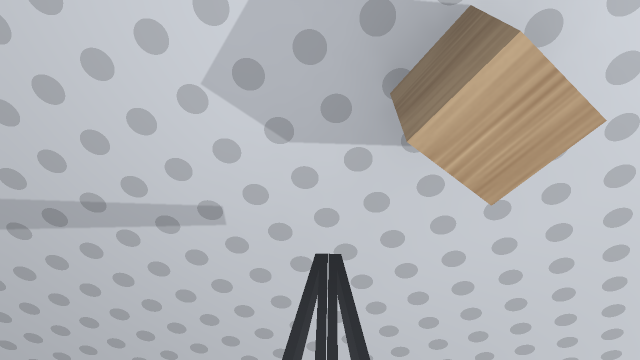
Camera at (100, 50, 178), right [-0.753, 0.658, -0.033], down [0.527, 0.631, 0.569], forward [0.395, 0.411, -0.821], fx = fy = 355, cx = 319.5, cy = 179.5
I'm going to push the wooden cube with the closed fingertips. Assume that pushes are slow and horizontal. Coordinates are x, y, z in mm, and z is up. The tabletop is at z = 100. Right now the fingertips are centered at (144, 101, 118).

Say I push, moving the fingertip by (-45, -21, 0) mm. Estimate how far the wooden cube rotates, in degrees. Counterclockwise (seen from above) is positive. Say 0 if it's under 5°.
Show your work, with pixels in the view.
The push goes from (328, 263) to (447, 87).
In the view, it goes mostly up.
The center of mass is at (480, 104). Projected to the push's height, it's at (492, 118).
The push's line passes left of the center of mass.
Pushing up, left of the center of mass, turns it clockwise.
Answer: -44
